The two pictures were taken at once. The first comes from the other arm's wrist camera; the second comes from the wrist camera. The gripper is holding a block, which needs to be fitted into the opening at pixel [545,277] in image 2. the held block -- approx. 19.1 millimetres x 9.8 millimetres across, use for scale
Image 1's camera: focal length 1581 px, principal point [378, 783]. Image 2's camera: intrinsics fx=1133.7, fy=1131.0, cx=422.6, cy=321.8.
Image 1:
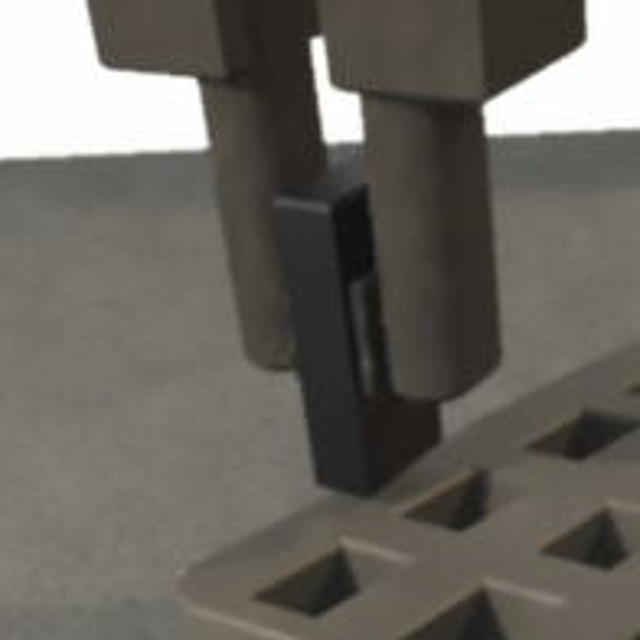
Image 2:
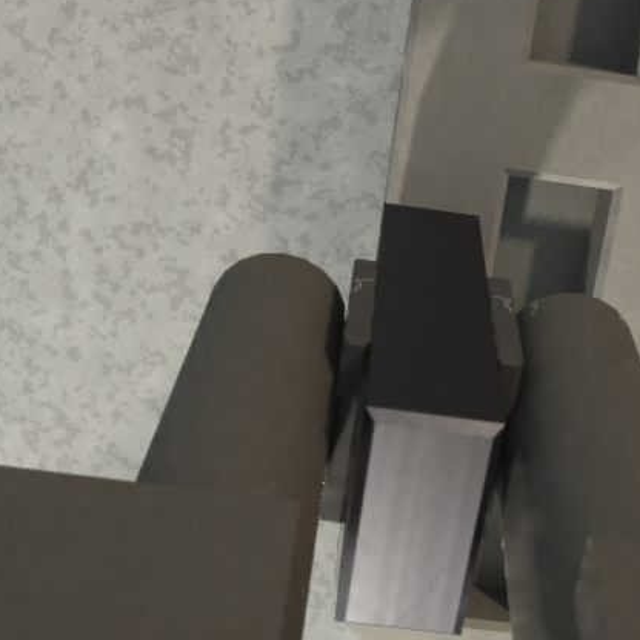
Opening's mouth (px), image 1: [466, 497]
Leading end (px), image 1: [380, 466]
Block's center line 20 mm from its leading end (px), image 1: [364, 339]
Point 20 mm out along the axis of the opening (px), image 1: [467, 362]
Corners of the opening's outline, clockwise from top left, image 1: [393, 512], [473, 468], [537, 483], [459, 529]
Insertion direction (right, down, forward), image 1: [0.02, 0.85, 0.53]
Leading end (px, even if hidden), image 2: [418, 290]
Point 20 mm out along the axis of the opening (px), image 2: [572, 333]
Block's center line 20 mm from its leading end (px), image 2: [417, 382]
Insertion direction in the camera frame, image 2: [-0.02, -0.29, 0.96]
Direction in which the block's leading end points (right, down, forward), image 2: [0.00, -0.44, 0.90]
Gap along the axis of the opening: 2.8 mm
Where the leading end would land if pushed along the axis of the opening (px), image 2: [417, 283]
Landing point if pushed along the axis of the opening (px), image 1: [381, 484]
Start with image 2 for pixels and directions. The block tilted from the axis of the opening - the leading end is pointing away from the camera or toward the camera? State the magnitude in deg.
8 degrees toward
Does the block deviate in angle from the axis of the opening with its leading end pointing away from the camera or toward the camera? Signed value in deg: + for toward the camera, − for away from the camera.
+8
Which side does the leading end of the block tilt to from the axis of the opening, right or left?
Right
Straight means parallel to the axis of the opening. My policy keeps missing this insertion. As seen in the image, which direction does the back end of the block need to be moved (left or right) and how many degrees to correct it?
Right, 4 degrees
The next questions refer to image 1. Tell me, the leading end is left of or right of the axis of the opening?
Left
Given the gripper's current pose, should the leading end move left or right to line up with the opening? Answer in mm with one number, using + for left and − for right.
-12.6
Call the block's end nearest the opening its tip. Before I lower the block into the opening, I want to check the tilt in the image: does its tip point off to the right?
Yes
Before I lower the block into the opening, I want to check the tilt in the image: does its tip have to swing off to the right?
No
